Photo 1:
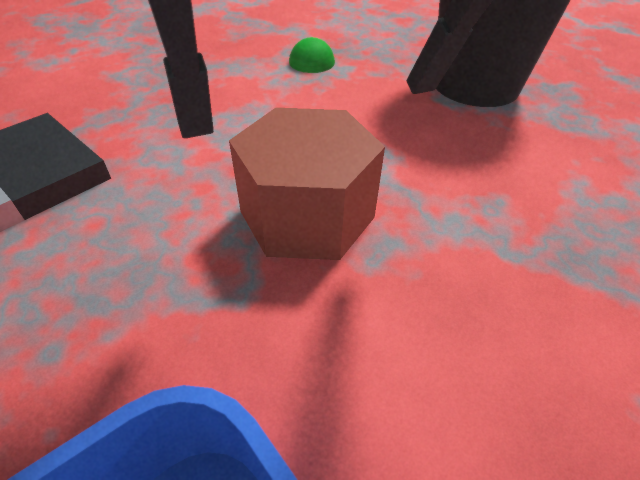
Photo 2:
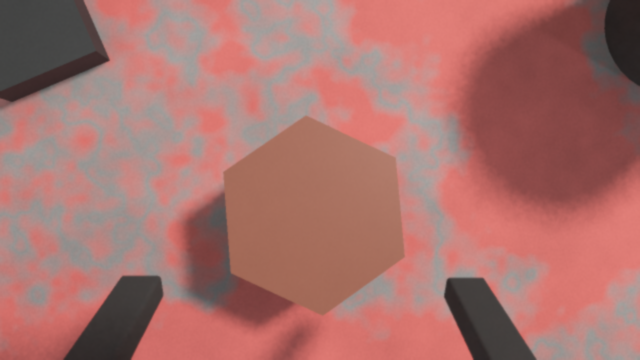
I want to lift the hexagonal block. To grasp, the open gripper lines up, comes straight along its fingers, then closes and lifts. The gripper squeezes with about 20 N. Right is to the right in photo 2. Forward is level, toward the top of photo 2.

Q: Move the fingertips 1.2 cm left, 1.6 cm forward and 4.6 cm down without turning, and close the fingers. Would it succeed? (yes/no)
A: no

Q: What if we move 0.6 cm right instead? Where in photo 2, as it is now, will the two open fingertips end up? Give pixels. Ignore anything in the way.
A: [185, 285] and [465, 287]

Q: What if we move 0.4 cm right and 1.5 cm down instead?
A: [192, 274] and [439, 276]

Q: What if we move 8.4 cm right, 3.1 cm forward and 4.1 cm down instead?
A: [433, 174] and [628, 177]
